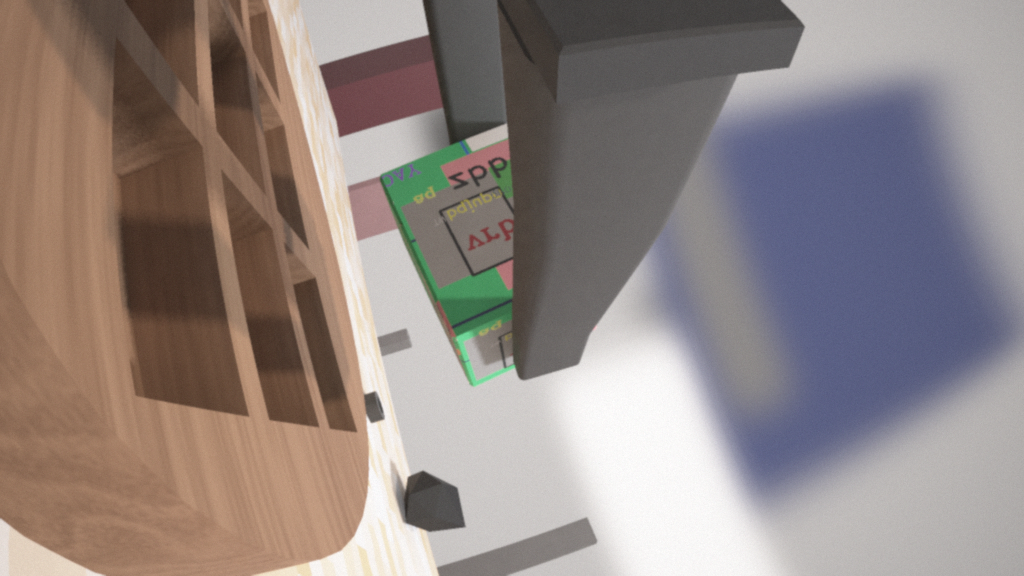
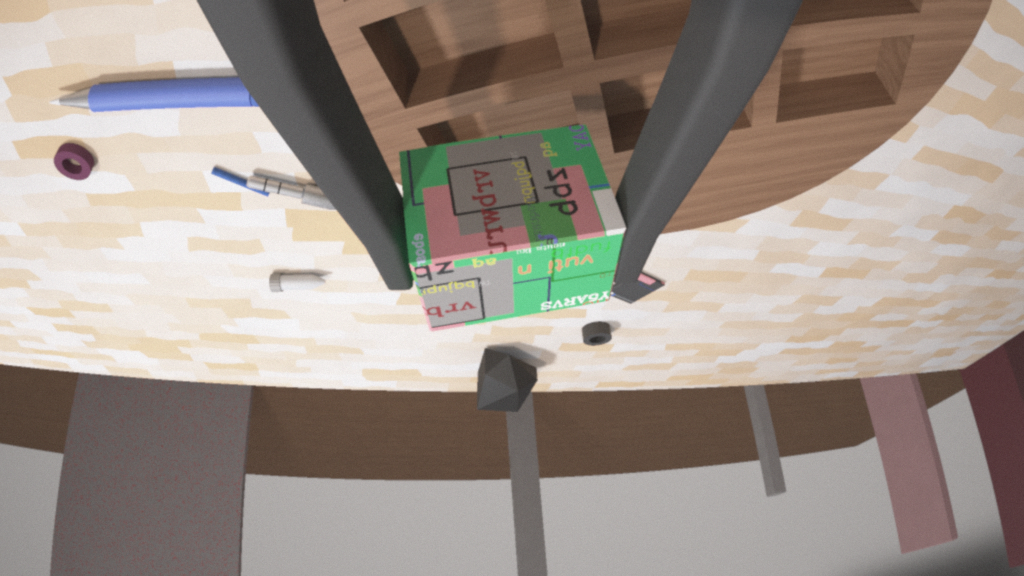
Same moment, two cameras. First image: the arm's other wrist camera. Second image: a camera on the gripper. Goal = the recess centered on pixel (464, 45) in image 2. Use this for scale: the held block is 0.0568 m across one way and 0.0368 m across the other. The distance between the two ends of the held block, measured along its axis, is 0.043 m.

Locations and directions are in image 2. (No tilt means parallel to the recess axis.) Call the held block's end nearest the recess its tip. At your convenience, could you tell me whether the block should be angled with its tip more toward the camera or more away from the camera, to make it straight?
Toward

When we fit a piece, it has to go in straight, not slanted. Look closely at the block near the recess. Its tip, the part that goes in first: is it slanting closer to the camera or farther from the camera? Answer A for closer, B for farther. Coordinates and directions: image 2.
B

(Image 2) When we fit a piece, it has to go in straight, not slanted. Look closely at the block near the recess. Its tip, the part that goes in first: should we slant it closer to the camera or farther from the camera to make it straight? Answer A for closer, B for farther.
A

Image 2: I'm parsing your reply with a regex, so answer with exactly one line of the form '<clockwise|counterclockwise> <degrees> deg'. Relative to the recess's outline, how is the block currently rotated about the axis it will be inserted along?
clockwise 15 deg

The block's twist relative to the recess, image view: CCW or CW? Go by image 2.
CW

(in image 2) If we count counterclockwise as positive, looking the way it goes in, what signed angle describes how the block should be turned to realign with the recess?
15°

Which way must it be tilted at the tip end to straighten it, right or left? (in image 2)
right

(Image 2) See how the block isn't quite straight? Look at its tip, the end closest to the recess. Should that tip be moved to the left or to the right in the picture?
Right

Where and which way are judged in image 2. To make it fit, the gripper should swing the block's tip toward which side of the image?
Right

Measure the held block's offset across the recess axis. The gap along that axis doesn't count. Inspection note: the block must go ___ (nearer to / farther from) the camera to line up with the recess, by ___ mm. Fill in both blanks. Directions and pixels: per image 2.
Nearer to, 24 mm

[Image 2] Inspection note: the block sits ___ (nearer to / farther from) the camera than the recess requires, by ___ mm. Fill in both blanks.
Farther from, 24 mm

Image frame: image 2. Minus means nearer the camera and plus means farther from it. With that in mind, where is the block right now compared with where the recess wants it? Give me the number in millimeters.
+24 mm

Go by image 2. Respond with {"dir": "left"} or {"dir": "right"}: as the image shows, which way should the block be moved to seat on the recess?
{"dir": "left"}
